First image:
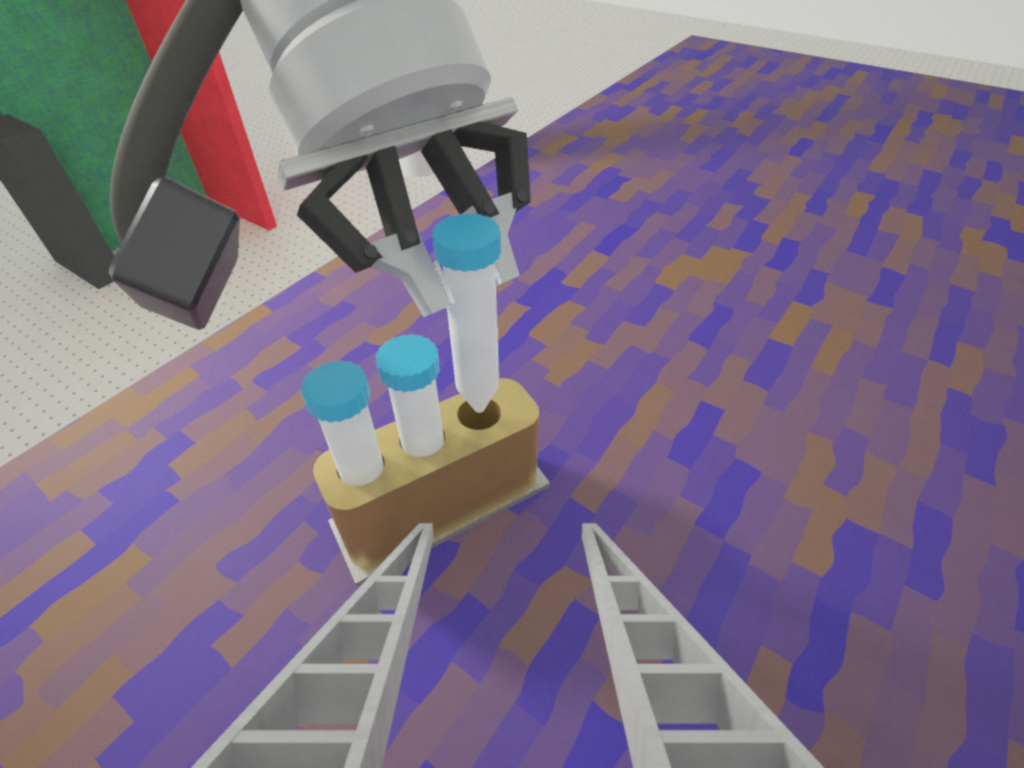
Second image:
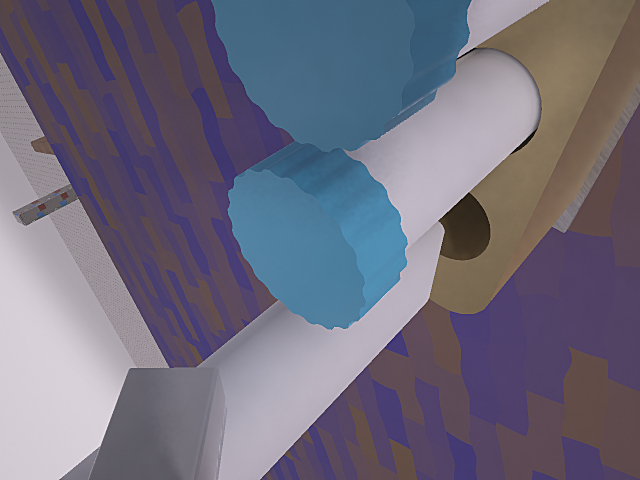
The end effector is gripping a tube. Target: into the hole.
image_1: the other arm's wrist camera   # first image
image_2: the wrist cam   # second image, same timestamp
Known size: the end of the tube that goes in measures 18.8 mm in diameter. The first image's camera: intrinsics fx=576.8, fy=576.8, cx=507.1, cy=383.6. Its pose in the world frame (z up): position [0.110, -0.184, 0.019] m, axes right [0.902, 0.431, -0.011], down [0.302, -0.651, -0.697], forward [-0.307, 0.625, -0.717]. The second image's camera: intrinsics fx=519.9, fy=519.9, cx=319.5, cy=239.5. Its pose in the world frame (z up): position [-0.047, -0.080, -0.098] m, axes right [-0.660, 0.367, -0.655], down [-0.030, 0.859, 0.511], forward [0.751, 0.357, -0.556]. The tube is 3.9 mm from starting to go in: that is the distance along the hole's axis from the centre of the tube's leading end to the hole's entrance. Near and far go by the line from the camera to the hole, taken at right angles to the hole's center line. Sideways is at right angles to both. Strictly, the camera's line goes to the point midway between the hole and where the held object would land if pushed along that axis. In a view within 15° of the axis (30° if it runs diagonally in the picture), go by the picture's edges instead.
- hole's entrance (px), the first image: (479, 413)
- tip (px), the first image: (479, 408)
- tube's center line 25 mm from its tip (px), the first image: (476, 369)
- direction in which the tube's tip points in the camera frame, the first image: [0.01, 0.70, 0.72]
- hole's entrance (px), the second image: (447, 221)
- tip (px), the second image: (434, 228)
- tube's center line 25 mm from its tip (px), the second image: (364, 294)
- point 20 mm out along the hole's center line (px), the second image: (394, 270)
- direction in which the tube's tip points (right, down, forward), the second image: [0.66, -0.51, 0.56]
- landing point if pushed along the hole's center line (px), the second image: (444, 219)
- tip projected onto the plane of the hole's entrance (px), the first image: (479, 414)

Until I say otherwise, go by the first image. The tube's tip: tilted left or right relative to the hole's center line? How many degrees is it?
0°

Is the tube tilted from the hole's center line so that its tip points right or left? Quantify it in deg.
0°

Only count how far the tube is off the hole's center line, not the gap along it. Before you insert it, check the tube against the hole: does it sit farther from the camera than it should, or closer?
Closer

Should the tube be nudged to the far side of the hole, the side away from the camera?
Yes

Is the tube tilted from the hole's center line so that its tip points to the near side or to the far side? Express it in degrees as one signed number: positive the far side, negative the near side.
0

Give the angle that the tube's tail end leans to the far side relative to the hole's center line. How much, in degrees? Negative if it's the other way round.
0

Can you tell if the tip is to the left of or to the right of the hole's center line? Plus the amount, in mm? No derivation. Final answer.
0.3 mm right
